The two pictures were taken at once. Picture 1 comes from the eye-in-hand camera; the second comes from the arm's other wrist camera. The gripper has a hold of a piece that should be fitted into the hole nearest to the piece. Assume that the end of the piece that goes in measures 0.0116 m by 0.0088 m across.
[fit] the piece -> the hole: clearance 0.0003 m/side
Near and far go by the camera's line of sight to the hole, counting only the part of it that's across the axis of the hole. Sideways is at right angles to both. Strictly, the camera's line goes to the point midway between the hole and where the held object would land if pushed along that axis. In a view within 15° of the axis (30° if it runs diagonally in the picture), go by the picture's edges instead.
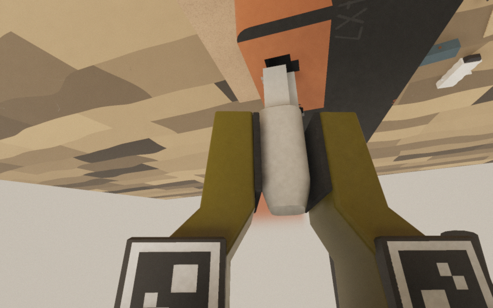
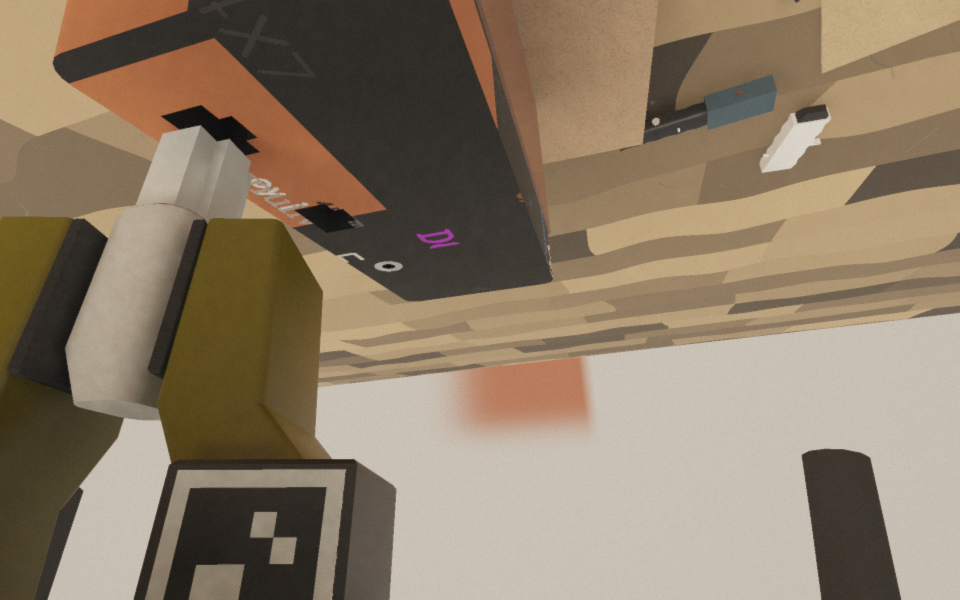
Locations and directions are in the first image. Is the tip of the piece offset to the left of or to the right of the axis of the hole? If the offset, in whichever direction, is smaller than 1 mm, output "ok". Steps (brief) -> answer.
Tip at [276, 79], hole at [279, 69]
Gap along the axis ≈ 2.6 mm
Pushed straight in, it lands at [275, 72]
Its miss has a component of 4.4 px to the left
Scale that way ≈ 3.3 px/mm
Offset = 4.4 / 3.3 = 1.3 mm
Answer: left
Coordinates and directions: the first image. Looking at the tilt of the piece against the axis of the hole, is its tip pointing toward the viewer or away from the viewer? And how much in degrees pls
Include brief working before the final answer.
If it were straight, the piece would be seen about 57° from end-on
It's seen about 47° from end-on
Its tail end leans 57 - 47 = 10° toward the viewer, so its tip points away from the viewer
Answer: away, 10°
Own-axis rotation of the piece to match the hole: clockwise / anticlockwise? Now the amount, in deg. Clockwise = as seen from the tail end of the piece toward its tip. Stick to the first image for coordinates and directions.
anticlockwise, 2°
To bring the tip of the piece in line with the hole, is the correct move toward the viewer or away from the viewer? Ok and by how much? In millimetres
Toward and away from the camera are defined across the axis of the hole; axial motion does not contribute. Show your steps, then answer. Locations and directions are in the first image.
The first image: tip at [276, 79], hole at [279, 69]
The second image: tip at [210, 155], hole at [213, 135]
Let g be the gap along the axis, d the offset away from the first image's camera, and s the offset to the right in the first image
s ≈ -1.3 mm
In the first image it looks 2.8 mm out along the axis: 0.82 g + 0.57 d + 0.01 s = 2.8
In the second image it looks -0.1 mm across the axis (right is positive): 0.67 d + 0.74 s = -0.1
Solving: g = 2.5 mm, d = 1.3 mm
Answer: toward, 1.3 mm
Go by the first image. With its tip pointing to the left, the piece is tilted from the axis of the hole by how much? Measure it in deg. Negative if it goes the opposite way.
-1
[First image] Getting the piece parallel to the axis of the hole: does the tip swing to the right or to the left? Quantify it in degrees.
left, 1°
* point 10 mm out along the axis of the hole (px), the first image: [283, 98]
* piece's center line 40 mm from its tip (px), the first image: [287, 209]
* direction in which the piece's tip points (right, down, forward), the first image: [-0.01, -0.90, 0.44]
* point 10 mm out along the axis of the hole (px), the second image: [207, 192]
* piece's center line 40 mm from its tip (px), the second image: [131, 407]
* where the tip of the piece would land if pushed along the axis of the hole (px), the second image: [212, 141]
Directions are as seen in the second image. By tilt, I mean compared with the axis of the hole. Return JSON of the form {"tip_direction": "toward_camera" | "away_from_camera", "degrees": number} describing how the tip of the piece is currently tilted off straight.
{"tip_direction": "away_from_camera", "degrees": 7}
